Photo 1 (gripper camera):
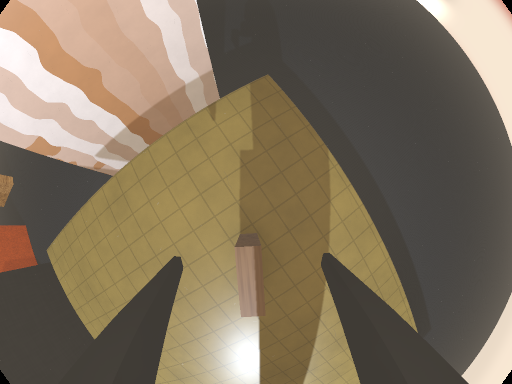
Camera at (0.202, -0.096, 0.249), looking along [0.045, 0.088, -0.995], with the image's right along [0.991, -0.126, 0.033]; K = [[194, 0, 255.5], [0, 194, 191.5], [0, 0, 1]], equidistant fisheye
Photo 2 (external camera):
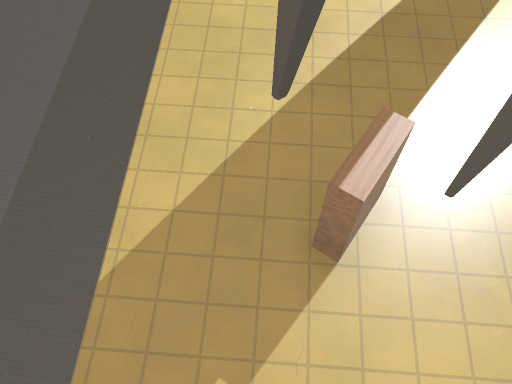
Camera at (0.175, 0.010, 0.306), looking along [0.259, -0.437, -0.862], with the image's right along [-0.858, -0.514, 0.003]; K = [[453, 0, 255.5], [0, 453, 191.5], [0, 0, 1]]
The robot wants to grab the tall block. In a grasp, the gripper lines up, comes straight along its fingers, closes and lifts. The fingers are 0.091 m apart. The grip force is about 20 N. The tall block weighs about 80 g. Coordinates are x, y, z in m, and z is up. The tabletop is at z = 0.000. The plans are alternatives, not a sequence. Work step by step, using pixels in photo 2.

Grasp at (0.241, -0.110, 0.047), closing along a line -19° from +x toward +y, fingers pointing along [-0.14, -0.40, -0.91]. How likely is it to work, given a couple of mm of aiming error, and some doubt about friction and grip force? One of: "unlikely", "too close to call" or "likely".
Open fingertips: (219, 168) and (311, 264)
Their height above the table: 0.047 m
Way in: clear.
Between the pads: nothing. They close 0.024 m to the side of it.
Answer: unlikely

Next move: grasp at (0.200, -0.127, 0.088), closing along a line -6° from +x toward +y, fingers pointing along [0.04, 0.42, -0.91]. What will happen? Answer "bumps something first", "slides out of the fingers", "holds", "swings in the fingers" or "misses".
Open fingertips: (275, 149) and (415, 234)
Their height above the table: 0.088 m
Way in: clear.
The fingers overlap it by 0.004 m from their tips.
Width at the pads: 0.021 m
Once gripped, the pads press on it head-on.
Weight: about 80 g
Center of mass: (358, 190)
The pads can hold that.
Answer: holds

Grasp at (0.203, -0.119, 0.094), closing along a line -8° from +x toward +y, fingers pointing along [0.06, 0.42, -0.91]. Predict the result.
Open fingertips: (266, 150) and (406, 241)
Their height above the table: 0.094 m
Way in: clear.
Between the pads: nothing. They close 0.004 m to the side of it.
Answer: The fingers miss it, and close on air.

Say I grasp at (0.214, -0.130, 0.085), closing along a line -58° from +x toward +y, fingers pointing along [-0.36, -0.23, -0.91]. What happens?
Open fingertips: (313, 116) and (328, 250)
Their height above the table: 0.085 m
Way in: clear.
The fingers overlap it by 0.001 m from their tips.
They only catch its edge, so the first finger pushes it aside.
Answer: A finger catches its edge, and pushes it aside.

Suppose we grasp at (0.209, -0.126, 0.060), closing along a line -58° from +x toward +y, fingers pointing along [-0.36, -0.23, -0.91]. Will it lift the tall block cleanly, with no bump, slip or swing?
Open fingertips: (314, 147) and (328, 277)
Their height above the table: 0.060 m
Way in: clear.
The fingers overlap it by 0.008 m from their tips.
They meet a corner or a slope.
That's too steep for friction to hold.
Answer: No
